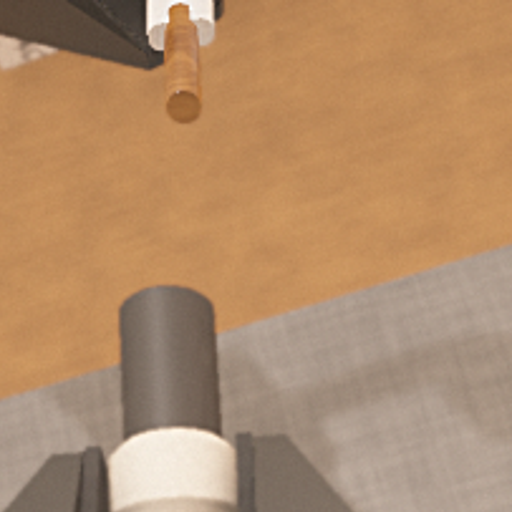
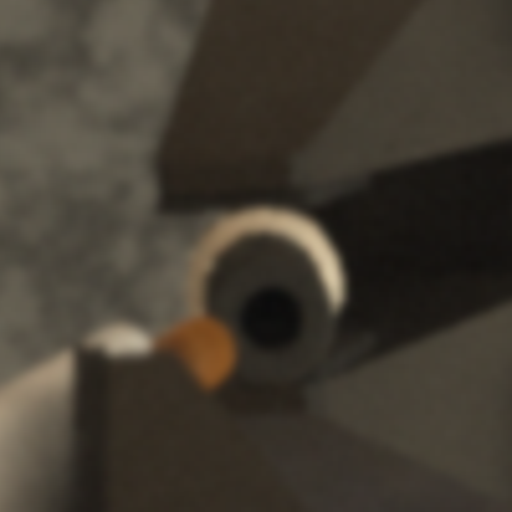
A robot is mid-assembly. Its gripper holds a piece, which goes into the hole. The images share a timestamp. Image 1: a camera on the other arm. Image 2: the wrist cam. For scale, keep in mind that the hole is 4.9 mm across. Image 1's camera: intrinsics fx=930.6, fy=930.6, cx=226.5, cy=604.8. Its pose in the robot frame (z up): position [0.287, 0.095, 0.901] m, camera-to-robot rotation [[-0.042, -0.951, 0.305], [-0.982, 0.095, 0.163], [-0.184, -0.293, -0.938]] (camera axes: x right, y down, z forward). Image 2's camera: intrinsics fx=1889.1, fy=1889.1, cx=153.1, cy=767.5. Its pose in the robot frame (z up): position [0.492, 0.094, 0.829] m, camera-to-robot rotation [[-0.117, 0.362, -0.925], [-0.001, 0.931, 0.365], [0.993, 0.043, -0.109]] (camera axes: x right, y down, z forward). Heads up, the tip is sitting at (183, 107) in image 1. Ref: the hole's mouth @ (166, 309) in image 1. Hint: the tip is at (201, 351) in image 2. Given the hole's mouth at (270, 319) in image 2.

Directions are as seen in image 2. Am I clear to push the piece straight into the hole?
Not yet. Tilt the piece's tail end 16° right and 2° toward the top of the picture, pivoting on its tip. Shift the piece 5.3 mm right and 2.0 mm toward the bottom of the picture. Then slide it straight in.

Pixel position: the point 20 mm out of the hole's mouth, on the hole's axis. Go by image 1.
(158, 142)

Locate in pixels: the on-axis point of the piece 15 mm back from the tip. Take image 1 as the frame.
(181, 32)

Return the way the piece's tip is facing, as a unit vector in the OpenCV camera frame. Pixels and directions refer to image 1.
[0.04, 0.87, -0.48]

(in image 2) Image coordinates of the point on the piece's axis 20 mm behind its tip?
(95, 423)

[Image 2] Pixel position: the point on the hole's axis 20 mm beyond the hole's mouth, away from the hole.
(280, 362)

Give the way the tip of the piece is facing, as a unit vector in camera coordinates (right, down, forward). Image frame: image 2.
[0.30, -0.38, 0.87]

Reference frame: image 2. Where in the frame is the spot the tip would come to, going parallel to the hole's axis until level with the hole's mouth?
(201, 291)

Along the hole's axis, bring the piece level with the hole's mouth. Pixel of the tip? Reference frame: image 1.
(196, 331)

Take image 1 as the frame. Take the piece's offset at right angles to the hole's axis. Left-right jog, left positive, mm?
3.1 mm
